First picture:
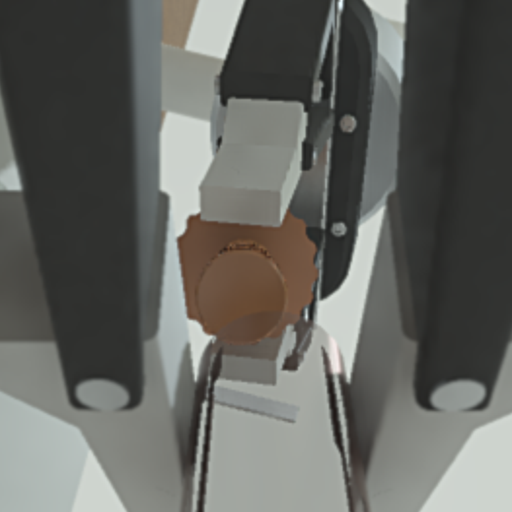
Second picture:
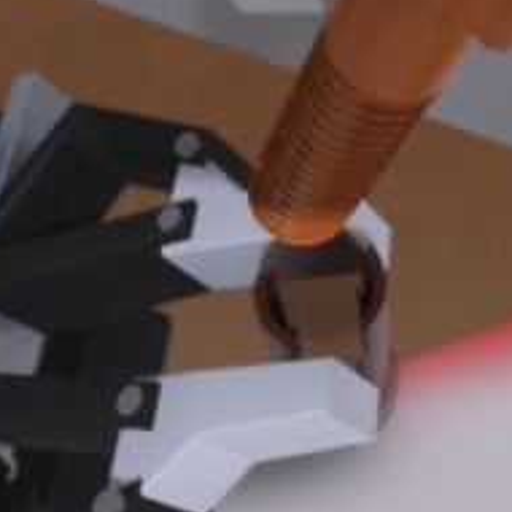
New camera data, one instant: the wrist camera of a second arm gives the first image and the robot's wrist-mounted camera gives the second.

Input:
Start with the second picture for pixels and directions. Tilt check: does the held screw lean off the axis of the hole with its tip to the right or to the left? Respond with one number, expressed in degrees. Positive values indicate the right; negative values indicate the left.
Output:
-19

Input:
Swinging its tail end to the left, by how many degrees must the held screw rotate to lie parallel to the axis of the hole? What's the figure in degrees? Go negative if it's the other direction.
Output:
19

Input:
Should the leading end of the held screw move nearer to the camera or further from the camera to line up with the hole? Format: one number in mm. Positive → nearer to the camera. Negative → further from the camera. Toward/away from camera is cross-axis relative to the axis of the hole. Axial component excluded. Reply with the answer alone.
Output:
5

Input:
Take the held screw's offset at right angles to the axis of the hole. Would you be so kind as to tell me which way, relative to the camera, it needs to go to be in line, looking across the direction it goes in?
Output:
Toward the camera
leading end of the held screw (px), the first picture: (241, 298)
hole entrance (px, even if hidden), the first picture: (271, 379)
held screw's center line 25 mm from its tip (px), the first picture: (242, 285)
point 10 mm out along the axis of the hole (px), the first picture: (270, 345)
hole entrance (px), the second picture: (320, 285)
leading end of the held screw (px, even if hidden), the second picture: (300, 196)
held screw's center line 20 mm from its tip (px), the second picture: (338, 131)
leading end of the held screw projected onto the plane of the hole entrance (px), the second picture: (312, 257)
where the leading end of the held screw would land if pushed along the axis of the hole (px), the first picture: (238, 367)

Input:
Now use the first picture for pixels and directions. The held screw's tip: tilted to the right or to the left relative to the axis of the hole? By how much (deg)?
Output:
1 degree right

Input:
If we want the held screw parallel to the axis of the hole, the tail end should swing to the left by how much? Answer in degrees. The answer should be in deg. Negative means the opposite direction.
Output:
-1
